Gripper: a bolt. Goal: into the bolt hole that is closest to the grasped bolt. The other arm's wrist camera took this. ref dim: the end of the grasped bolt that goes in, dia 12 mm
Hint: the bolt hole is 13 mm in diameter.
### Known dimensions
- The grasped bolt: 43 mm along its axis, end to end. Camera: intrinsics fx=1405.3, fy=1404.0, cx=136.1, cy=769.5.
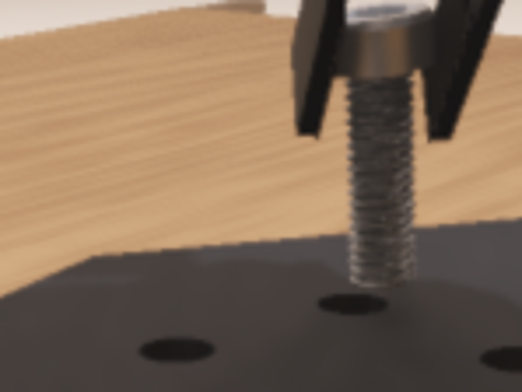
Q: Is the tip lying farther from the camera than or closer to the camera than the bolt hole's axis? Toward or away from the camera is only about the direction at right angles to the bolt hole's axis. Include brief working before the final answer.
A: Tip at [383, 279], bolt hole at [352, 303]
Gap along the axis ≈ 3.1 mm
Pushed straight in, it lands at [381, 296]
Its miss has a component of 8.0 px farther from the camera
Scale that way ≈ 1.65 px/mm
Offset = 8.0 / 1.65 = 4.8 mm
Final answer: farther
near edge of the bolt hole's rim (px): [351, 314]
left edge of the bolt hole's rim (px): [316, 303]
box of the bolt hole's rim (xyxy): [316, 293, 389, 314]
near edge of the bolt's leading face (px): [382, 289]
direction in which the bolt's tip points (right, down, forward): [0.12, 0.80, 0.59]
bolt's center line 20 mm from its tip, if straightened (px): [391, 161]
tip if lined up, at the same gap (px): [353, 286]
